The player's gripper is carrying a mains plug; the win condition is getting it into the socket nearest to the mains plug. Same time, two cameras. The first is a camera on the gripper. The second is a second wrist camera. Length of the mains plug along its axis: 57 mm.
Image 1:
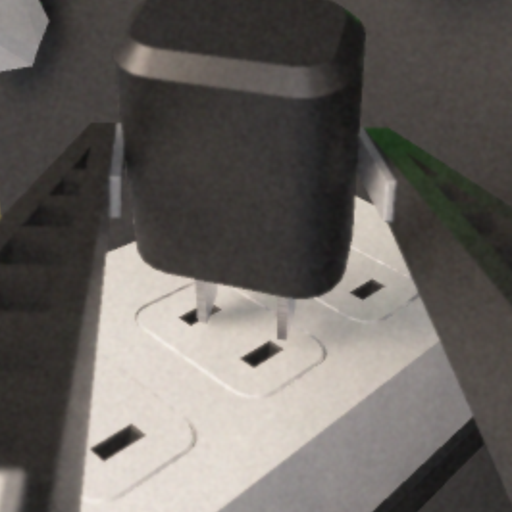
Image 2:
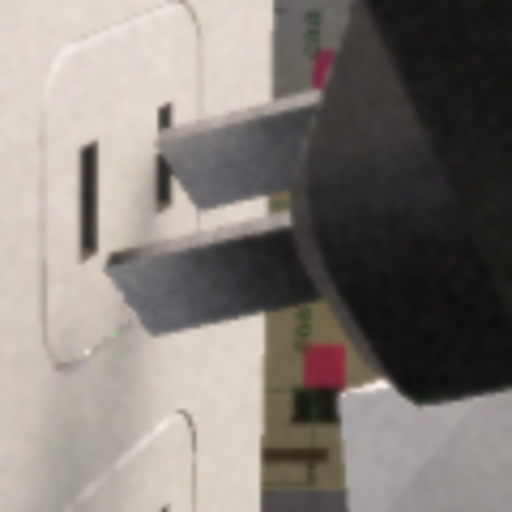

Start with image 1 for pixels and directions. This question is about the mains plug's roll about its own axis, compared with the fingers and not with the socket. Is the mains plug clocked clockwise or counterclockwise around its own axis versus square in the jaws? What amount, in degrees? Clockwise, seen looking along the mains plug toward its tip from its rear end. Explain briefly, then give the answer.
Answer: Across its tip, its midline runs from (203, 307) to (291, 326)
Square in the fingers, that would run from (201, 318) to (291, 314)
So it's rolled about 18° clockwise
Answer: Clockwise, 18 deg
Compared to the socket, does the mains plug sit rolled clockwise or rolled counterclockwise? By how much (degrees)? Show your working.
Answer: Across its tip, its midline runs from (203, 307) to (291, 326)
Matched to the socket, that would run from (213, 293) to (282, 341)
So it's rolled about 26° counterclockwise
Answer: Counterclockwise, 26 deg
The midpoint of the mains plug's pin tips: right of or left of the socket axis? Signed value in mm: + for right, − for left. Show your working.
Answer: Tip at (246, 316), socket at (230, 333)
Gap along the axis ≈ 1.8 mm
Pushed straight in, it lands at (245, 326)
Its miss has a component of 13.3 px right
Scale that way ≈ 6.41 px/mm
Offset = 13.3 / 6.41 = 2.1 mm
Answer: +2.1
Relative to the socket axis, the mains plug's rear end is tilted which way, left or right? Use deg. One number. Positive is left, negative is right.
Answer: +8
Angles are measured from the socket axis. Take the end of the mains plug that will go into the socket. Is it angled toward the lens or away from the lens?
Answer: Away from the lens
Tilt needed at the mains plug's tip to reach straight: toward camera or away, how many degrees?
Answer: Toward, 20°
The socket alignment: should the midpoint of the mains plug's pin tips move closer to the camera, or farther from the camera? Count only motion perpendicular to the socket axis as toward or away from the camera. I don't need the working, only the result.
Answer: Closer
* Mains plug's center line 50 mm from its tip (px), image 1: (239, 64)
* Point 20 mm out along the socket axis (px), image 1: (250, 219)
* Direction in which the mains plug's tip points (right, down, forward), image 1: [0.06, 0.83, 0.56]
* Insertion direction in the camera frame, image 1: [-0.14, 0.95, 0.28]
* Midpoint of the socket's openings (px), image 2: (128, 179)
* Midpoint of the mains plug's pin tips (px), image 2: (151, 232)
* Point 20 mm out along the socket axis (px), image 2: (419, 217)
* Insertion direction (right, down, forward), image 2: [-0.98, -0.14, 0.13]
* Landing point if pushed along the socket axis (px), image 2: (126, 229)
